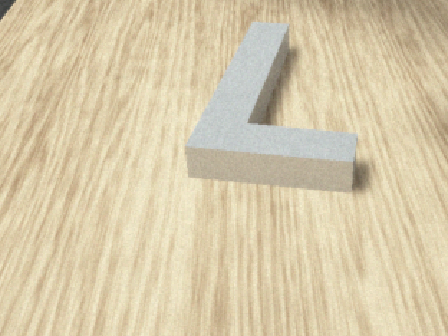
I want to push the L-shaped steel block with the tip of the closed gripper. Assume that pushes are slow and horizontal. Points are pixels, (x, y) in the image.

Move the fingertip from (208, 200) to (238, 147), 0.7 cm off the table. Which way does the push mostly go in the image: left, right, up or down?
up

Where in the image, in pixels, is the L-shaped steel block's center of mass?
(258, 105)

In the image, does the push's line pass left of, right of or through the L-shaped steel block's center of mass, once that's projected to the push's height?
Through it

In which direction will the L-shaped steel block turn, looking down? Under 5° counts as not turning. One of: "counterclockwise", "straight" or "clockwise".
straight
